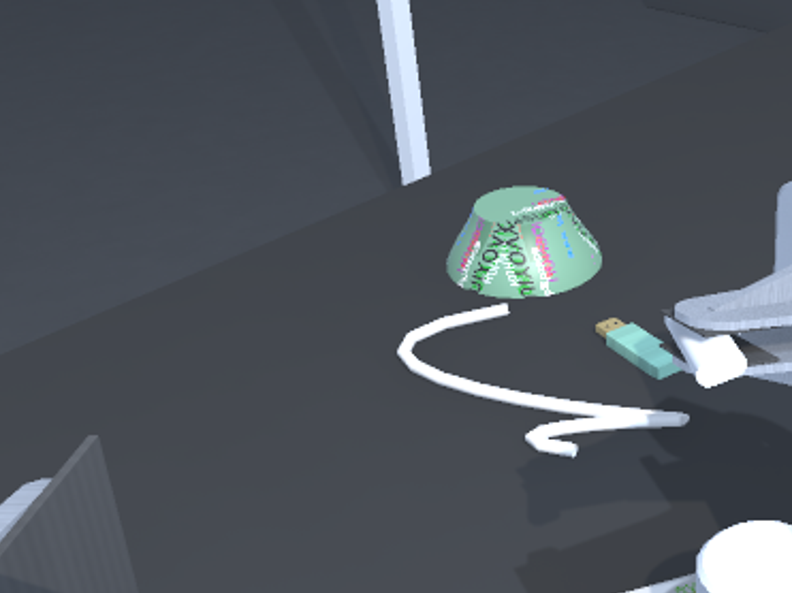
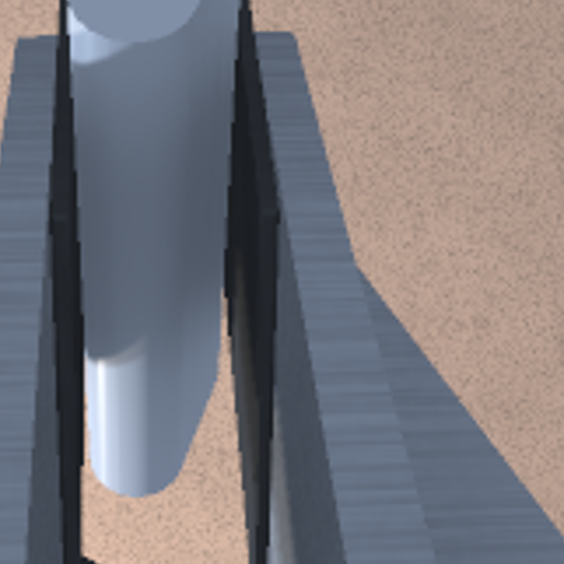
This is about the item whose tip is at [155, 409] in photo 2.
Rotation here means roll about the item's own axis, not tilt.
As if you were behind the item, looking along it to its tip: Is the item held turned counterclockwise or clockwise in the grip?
Clockwise
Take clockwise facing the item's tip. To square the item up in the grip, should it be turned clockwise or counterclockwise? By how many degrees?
Clockwise, 22°
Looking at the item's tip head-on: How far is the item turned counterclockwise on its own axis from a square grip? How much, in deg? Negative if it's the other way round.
22
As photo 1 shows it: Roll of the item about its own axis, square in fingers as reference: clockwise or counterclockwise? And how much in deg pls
Counterclockwise, 22°
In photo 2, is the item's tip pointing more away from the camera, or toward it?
Away
